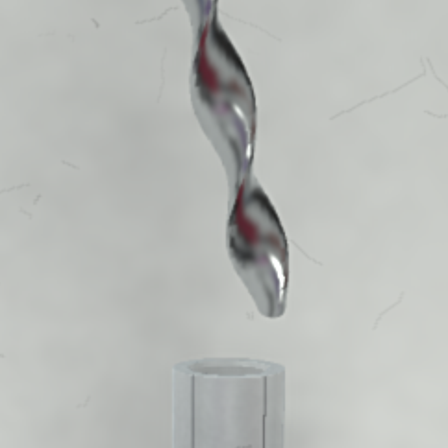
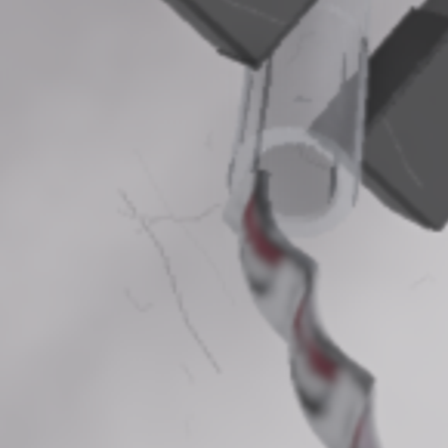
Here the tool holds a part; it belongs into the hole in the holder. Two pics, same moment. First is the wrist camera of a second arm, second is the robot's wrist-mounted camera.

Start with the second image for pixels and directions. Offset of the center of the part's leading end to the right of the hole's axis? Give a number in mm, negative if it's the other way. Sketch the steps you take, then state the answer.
Leading end at (246, 197), hole at (292, 183)
Gap along the axis ≈ 6.2 mm
Pushed straight in, it lands at (251, 158)
Its miss has a component of 44.1 px left
Scale that way ≈ 11.37 px/mm
Offset = 44.1 / 11.37 = 3.9 mm
So: -3.9
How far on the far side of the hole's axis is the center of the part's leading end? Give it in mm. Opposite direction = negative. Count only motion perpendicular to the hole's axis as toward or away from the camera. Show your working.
The second image: leading end at (246, 197), hole at (292, 183)
The first image: leading end at (271, 307), hole at (228, 367)
Let g be the gap along the axis, d the offset away from the second image's camera, and s the offset to the right in the second image
s ≈ -3.9 mm
In the second image it looks 1.6 mm out along the axis: 0.55 g + 0.84 d + 0.02 s = 1.6
In the first image it looks 6.3 mm out along the axis: 0.98 g + 0.14 d - 0.11 s = 6.3
Solving: g = 6.3 mm, d = -2.1 mm
So: -2.1
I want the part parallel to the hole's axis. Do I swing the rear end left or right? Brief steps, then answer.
Leading end at (246, 197)
30 mm back along its center line: (345, 410)
If it were straight, that would be at (212, 418)
The difference has a component of 130.8 px right
At about 13.4 px/mm, that's 130.8 / 13.4 = 9.8 mm
Its rear end leans asin(9.8 / 30) = 19° that way, so its leading end points left
So: left
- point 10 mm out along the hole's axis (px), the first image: (230, 272)
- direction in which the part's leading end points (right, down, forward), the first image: [0.22, 0.90, 0.37]
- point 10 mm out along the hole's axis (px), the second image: (285, 247)
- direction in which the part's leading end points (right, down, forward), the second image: [-0.33, -0.60, 0.73]
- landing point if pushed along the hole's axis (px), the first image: (270, 366)
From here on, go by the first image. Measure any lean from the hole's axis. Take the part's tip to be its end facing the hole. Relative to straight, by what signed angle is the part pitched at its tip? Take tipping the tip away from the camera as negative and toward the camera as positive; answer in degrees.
-14°
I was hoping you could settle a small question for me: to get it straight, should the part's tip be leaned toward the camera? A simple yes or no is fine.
Yes
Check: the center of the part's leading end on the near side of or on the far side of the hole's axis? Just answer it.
far side
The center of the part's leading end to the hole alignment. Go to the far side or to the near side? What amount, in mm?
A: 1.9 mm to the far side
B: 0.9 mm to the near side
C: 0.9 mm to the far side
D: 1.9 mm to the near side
B
